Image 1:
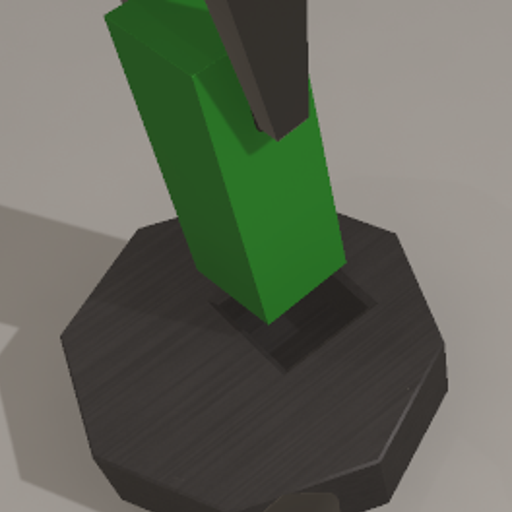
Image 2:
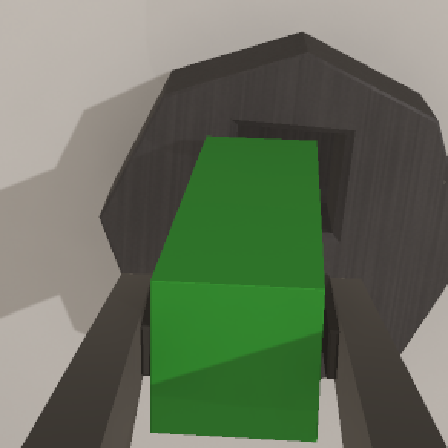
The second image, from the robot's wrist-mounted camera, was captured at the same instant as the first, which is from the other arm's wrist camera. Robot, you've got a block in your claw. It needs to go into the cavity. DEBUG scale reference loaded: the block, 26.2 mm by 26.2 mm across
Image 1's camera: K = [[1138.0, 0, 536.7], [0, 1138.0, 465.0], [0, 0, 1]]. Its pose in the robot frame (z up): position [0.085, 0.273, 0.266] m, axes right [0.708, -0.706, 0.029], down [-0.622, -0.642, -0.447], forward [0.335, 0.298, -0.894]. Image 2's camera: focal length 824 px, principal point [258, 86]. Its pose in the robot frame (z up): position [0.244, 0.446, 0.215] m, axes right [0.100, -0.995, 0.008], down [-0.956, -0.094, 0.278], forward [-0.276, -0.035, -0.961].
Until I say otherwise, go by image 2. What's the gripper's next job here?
Swing the block's rear end 3 degrees to the right and 3 degrees away from the viewer, pivoting on its tip. Roll it 4 degrees clockwise, as seen from its rear end. Move the block 6.7 mm to the right and 1.8 mm away from the viewer. Then push it straight in.
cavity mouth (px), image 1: [292, 302]
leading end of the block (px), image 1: [272, 266]
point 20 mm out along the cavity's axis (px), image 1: [278, 253]
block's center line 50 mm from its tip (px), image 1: [228, 111]
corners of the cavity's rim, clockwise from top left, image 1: [217, 300], [299, 241], [367, 303], [285, 366]
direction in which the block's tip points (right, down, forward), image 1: [-0.01, 0.51, 0.86]
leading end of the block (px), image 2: [259, 190]
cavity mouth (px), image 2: [286, 182]
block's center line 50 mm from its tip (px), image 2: [246, 287]
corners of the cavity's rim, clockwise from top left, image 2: [238, 127], [347, 137], [333, 236], [228, 227]
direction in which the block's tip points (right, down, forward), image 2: [0.05, -0.23, 0.97]
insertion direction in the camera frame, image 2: [-0.01, -0.28, 0.96]
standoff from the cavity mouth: 7.6 mm
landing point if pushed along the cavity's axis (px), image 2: [259, 178]
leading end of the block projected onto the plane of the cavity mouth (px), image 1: [277, 284]
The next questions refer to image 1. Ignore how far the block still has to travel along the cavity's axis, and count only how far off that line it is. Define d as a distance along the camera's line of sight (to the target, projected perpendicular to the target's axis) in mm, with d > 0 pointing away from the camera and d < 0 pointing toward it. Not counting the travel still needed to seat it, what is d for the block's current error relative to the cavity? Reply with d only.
6.4
